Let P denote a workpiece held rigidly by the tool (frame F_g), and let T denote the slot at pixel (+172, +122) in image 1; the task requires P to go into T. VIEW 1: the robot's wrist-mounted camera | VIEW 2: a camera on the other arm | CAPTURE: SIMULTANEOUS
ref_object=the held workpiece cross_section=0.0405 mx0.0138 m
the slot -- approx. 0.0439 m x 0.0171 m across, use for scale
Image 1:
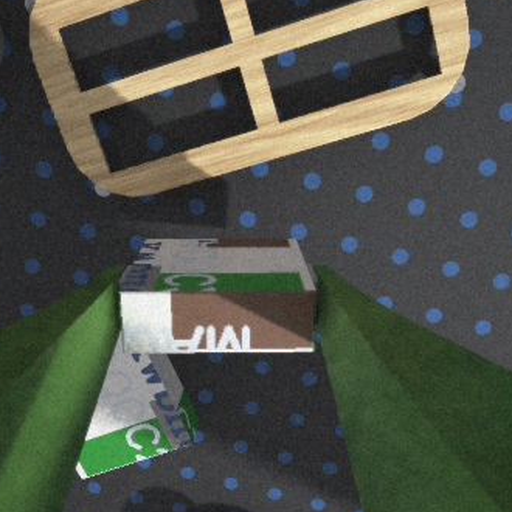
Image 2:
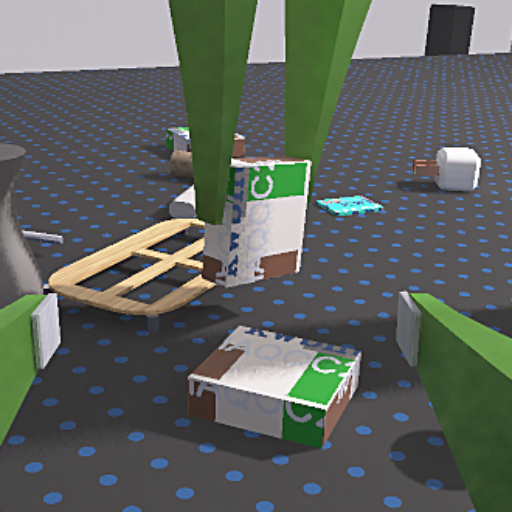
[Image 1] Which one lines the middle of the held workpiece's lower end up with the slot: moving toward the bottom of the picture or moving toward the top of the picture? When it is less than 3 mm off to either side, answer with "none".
Up
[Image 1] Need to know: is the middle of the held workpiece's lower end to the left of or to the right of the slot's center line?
Right
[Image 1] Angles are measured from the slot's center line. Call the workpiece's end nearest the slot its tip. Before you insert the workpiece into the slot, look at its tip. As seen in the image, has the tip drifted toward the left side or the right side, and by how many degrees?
The left side, 6 degrees
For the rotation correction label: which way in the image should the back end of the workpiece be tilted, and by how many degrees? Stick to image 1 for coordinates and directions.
Left, 6°
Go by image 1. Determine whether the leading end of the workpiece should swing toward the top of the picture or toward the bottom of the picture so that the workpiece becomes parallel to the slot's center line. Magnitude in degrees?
2 degrees up
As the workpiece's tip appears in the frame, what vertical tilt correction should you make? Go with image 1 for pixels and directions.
Tip tilted up
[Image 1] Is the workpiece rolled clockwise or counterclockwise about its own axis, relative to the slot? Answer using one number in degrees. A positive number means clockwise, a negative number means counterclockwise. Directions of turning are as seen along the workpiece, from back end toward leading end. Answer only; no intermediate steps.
17
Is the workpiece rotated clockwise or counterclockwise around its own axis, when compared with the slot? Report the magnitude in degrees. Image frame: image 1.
17 degrees clockwise
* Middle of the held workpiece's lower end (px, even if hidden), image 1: [221, 262]
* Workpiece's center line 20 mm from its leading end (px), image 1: [220, 285]
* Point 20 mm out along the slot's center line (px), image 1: [156, 130]
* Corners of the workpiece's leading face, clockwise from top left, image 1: [148, 240], [294, 239], [293, 284], [150, 285]
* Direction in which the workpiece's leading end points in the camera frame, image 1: [-0.02, -0.30, 0.95]
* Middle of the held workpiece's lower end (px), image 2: [251, 275]
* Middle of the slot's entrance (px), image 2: [163, 281]
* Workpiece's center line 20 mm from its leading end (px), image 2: [256, 225]
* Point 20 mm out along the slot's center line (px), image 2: [163, 236]
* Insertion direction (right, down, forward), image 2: [-0.04, 0.91, 0.42]
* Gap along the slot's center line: 11 mm
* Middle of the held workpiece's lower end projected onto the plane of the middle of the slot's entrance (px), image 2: [251, 300]
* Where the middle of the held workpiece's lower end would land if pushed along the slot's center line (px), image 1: [225, 251]
